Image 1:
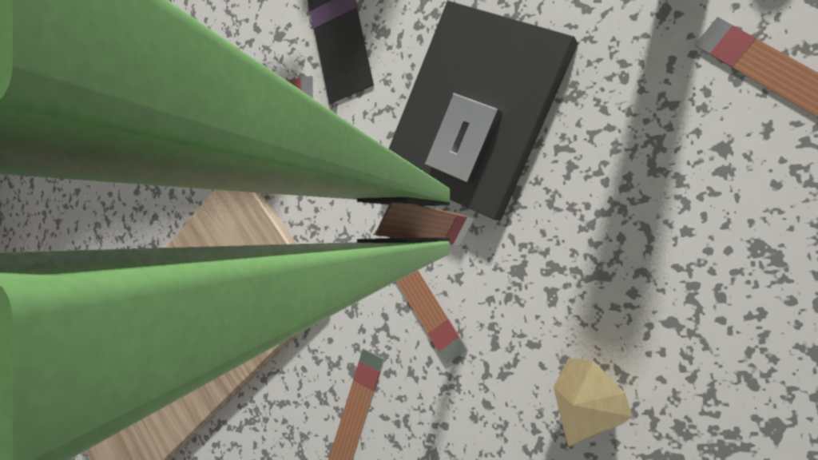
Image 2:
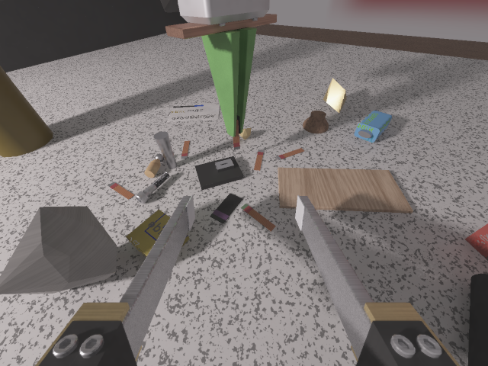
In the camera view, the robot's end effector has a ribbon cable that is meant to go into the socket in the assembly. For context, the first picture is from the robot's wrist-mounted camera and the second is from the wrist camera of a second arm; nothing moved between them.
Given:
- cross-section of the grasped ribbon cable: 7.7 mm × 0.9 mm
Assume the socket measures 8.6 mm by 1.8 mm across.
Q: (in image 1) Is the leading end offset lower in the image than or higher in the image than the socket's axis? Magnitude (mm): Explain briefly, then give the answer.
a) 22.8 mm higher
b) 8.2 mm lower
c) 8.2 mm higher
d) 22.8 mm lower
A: Leading end at [465, 231], socket at [459, 136]
Gap along the axis ≈ 5.7 mm
Pushed straight in, it lands at [472, 231]
Its miss has a component of 87.7 px down in the image
Scale that way ≈ 3.84 px/mm
Offset = 87.7 / 3.84 = 22.8 mm
=> d
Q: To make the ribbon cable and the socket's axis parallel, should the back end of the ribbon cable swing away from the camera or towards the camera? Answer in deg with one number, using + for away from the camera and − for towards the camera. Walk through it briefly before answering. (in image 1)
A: If it were straight, the ribbon cable would be seen about 21° from end-on
It's seen about 23° from end-on
Its back end leans 23 - 21 = 2° away from the camera, so its leading end points towards the camera
=> -2
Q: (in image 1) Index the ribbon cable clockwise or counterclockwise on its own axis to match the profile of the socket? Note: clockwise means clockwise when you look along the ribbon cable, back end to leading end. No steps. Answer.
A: Counterclockwise
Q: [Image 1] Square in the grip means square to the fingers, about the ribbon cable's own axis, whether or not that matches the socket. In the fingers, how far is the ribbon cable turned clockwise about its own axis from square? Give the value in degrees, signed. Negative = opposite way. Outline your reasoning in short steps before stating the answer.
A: Across its leading end, its midline runs from [458, 244] to [472, 217]
Square in the fingers, that would run from [464, 246] to [465, 216]
So it's rolled about 28° clockwise
=> 28
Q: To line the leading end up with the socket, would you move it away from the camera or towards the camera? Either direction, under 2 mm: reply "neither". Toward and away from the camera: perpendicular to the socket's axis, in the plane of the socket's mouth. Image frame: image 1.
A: Away
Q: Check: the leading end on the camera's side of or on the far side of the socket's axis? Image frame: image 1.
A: Camera's side
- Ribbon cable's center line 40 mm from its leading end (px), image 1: [384, 217]
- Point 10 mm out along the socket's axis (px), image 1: [444, 129]
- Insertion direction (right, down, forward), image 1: [0.44, 0.03, 0.90]
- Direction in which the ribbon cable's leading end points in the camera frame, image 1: [0.47, 0.07, 0.88]
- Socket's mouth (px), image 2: [224, 163]
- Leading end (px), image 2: [237, 149]
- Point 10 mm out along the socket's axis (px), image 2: [223, 157]
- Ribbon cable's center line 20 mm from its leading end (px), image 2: [235, 135]
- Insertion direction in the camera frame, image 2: [0.04, 0.69, 0.72]
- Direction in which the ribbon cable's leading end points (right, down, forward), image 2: [0.05, 0.66, 0.75]
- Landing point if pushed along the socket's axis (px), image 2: [237, 152]
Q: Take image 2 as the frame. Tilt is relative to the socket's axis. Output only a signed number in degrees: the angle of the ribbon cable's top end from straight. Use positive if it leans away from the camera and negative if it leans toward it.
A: -3
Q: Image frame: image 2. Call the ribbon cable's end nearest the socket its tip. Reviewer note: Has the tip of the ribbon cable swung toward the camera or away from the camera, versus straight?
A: The tip has swung 3° away from the camera.
